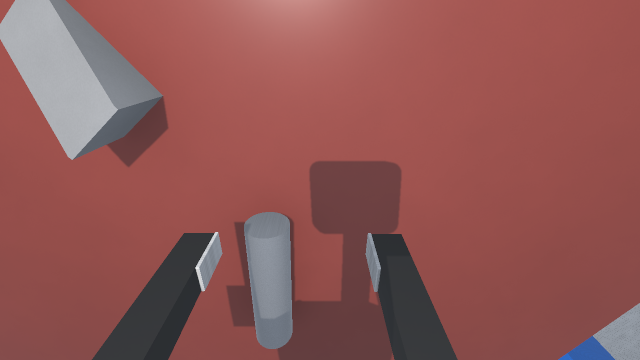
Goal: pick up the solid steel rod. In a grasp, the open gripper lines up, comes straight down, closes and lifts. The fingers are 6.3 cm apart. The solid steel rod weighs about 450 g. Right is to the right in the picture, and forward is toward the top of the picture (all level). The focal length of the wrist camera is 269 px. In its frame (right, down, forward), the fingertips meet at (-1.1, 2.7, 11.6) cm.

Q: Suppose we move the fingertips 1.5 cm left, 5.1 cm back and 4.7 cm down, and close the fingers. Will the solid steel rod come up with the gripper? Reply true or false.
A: true
